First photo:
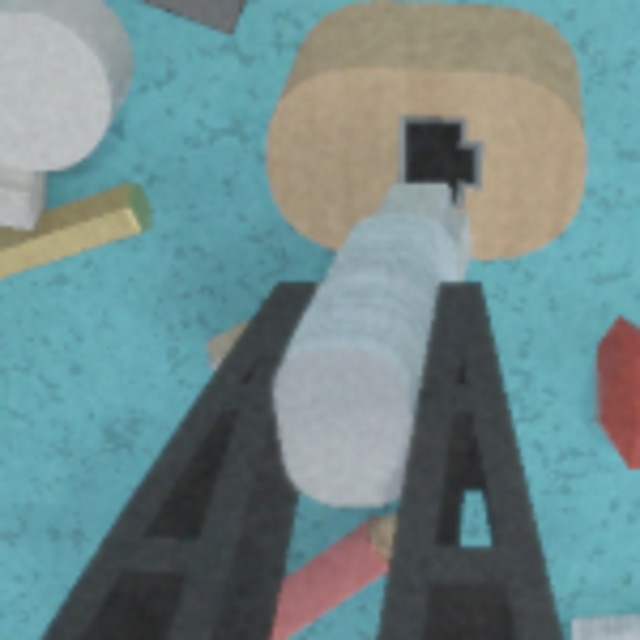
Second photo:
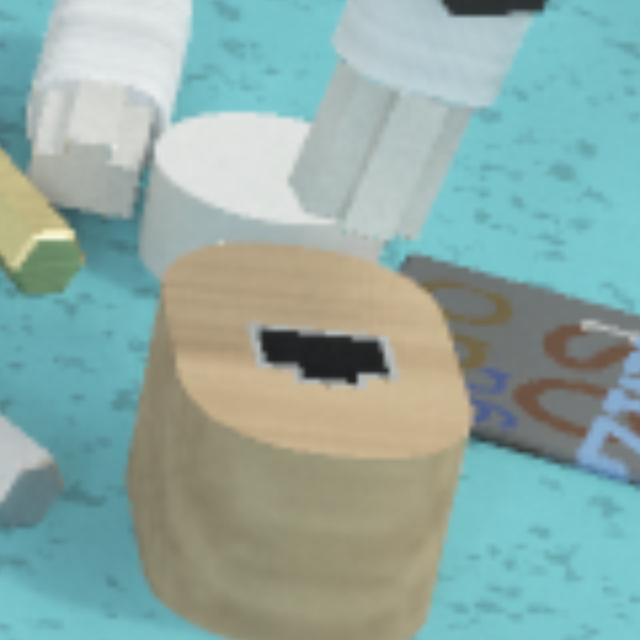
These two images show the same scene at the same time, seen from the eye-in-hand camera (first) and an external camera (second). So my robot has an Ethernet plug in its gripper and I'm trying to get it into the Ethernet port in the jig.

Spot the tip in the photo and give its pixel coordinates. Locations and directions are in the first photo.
(423, 230)
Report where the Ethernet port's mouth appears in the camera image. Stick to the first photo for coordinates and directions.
(431, 163)
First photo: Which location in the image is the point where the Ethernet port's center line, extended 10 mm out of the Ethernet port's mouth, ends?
(426, 204)
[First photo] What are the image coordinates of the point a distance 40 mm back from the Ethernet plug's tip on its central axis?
(357, 397)
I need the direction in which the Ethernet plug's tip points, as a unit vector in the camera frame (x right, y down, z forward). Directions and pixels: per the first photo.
[0.01, -0.48, 0.88]
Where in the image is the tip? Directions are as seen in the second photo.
(350, 212)
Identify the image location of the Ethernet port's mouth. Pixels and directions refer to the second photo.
(322, 352)
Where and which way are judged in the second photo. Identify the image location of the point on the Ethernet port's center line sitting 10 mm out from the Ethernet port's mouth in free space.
(341, 263)
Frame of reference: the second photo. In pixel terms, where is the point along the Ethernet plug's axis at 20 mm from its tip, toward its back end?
(430, 29)
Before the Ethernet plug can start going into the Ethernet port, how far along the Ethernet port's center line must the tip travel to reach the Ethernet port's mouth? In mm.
15.6 mm
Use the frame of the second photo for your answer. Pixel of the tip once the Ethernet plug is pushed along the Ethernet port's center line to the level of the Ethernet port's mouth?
(321, 352)
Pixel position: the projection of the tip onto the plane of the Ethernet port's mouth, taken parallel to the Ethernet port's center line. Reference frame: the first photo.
(431, 163)
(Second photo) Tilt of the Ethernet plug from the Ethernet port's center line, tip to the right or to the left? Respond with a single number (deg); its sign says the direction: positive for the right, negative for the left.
-11
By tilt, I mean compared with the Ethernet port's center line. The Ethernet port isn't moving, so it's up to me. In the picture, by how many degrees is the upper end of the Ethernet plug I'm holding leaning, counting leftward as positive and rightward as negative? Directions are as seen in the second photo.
-11°
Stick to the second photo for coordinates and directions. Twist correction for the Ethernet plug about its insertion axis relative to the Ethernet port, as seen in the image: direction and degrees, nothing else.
clockwise 6°
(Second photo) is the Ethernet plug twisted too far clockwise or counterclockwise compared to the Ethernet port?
counterclockwise
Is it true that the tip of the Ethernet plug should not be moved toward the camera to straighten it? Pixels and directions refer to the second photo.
Yes
